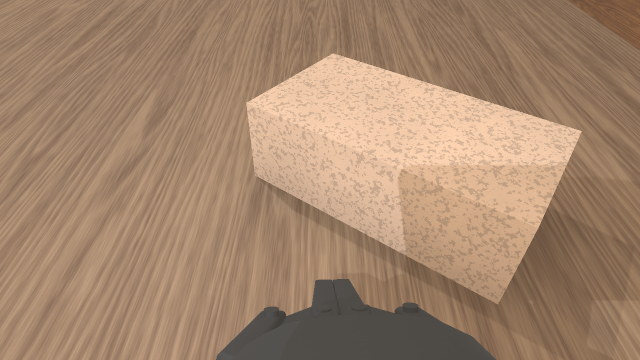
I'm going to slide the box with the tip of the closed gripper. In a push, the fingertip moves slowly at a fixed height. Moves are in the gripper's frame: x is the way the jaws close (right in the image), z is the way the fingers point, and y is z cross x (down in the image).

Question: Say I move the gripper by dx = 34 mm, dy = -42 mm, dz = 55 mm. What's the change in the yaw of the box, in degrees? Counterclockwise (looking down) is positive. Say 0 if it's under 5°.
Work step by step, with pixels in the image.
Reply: The push goes from [332, 304] to [390, 184].
In the image, it goes mostly up.
The center of mass is at [400, 155]. Projected to the push's height, it's at [398, 167].
The push's line passes through the center of mass.
Pushing up, through the center of mass, slides it with almost no turn.
Answer: 0
